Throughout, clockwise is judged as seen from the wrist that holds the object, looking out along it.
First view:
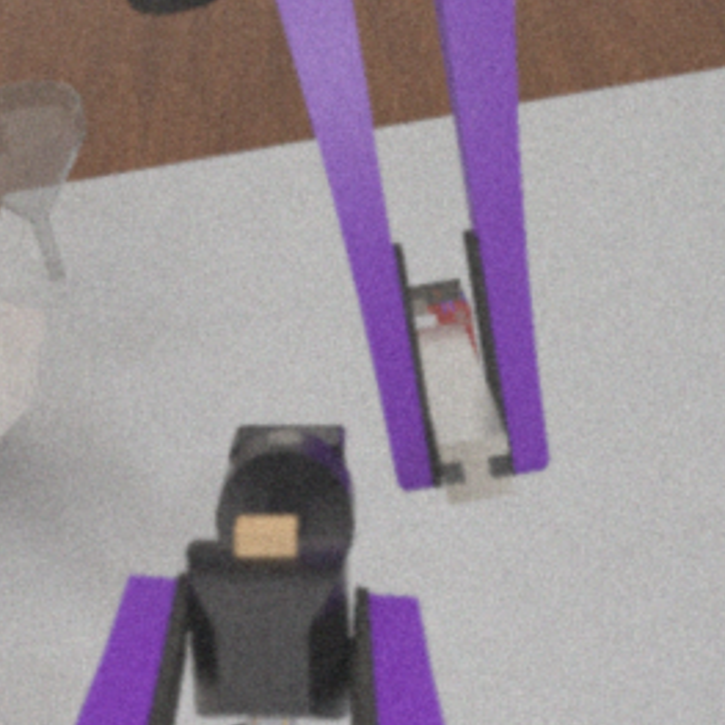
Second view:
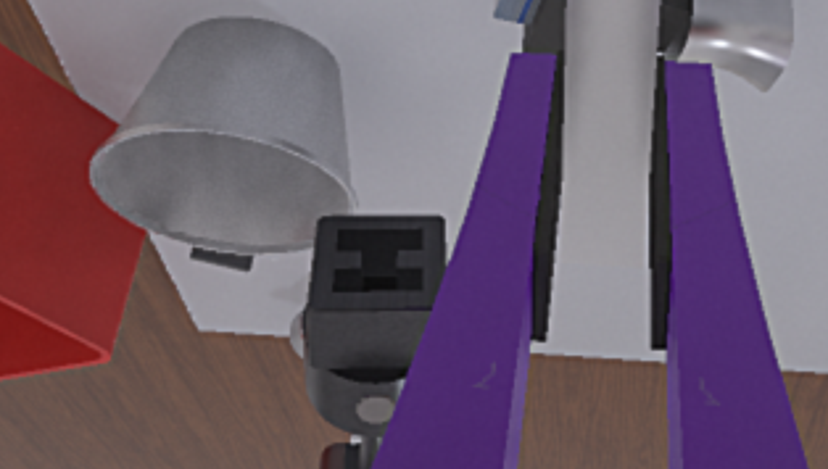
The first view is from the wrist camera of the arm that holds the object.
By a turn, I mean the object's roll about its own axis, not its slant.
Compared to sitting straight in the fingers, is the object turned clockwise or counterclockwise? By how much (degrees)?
Counterclockwise, 5°
